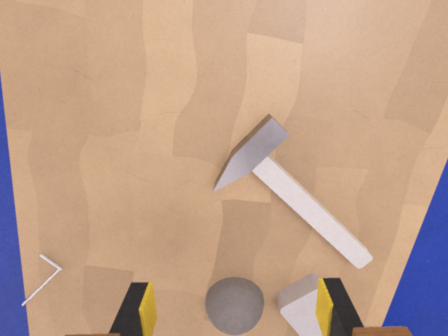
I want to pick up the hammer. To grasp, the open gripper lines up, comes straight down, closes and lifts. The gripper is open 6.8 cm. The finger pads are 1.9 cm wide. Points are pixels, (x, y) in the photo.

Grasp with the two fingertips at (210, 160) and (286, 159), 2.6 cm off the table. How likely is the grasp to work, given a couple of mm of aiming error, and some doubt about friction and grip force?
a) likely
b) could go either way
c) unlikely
c
